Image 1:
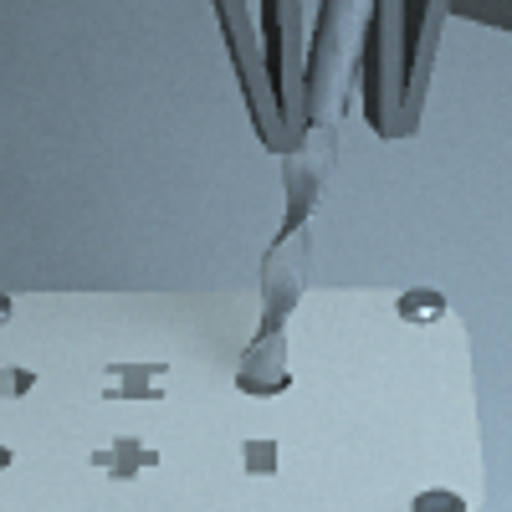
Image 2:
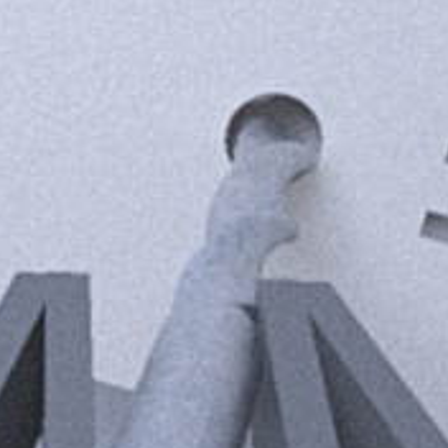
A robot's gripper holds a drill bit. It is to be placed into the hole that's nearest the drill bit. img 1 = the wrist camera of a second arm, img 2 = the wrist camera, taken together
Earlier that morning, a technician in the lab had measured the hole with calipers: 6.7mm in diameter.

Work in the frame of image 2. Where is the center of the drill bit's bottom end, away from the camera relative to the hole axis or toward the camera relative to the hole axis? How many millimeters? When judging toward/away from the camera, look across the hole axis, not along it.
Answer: 0.2 mm away
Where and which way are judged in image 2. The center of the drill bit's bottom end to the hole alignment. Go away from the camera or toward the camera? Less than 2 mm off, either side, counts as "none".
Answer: none
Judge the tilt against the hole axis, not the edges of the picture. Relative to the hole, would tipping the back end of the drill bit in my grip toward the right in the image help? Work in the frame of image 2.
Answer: Yes
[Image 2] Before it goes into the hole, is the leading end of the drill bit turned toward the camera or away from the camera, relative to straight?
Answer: away
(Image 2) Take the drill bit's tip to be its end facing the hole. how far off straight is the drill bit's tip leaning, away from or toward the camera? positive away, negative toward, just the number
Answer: +7°
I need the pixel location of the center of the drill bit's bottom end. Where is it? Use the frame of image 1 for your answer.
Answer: [259, 375]
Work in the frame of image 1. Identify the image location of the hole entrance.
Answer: [263, 380]
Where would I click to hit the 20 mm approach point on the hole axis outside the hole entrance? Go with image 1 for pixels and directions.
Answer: [258, 236]
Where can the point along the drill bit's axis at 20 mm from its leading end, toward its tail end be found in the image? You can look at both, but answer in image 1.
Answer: [292, 235]
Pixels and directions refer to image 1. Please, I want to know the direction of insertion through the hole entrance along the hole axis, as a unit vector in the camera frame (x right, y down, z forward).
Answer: [0.00, 0.87, 0.49]
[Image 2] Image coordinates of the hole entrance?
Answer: [273, 139]
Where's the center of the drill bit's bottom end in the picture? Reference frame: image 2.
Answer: [280, 144]
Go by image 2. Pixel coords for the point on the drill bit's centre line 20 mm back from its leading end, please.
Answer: [246, 244]
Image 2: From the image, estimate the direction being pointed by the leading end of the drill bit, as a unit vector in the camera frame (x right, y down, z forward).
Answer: [0.22, -0.10, 0.97]
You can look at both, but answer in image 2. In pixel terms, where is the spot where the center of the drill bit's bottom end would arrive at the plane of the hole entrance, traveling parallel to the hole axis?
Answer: [279, 140]
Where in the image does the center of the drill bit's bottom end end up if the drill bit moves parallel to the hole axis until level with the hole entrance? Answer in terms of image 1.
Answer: [259, 380]
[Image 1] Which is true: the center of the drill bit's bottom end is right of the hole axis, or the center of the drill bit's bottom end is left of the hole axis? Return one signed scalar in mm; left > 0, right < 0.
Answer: +0.4
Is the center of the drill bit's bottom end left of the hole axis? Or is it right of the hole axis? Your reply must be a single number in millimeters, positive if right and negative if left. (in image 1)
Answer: -0.4
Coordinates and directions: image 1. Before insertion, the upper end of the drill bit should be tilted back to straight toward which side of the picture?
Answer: Left
